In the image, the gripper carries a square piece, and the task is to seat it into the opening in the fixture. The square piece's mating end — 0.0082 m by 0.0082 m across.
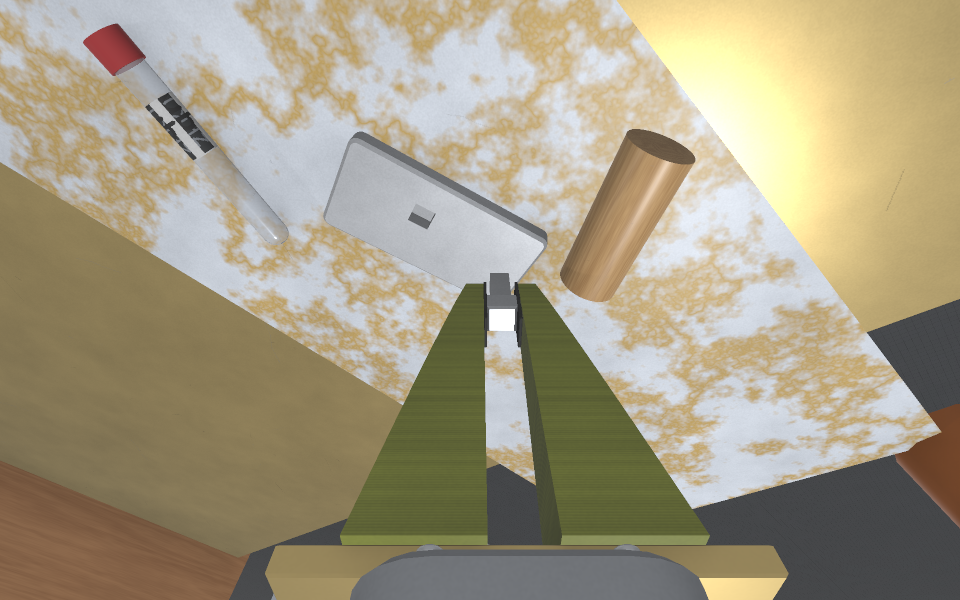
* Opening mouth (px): (421, 216)
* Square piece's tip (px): (499, 281)
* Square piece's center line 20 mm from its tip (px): (500, 304)
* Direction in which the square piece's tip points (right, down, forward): [0.00, -0.51, 0.86]
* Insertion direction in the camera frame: [0.12, -0.65, 0.75]
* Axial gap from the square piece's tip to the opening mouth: 11 mm
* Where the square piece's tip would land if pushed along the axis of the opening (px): (501, 266)

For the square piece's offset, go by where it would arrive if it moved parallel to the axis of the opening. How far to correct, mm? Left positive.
39 mm

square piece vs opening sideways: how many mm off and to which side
39 mm, right

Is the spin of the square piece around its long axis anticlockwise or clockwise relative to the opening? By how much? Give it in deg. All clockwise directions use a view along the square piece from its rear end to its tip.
29° anticlockwise

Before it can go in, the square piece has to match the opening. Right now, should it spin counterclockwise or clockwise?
clockwise

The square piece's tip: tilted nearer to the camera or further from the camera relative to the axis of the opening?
Further

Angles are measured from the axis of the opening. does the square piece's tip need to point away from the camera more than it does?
no

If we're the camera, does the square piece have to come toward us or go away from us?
toward us

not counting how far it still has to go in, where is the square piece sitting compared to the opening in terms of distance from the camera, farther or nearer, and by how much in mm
farther, 15 mm
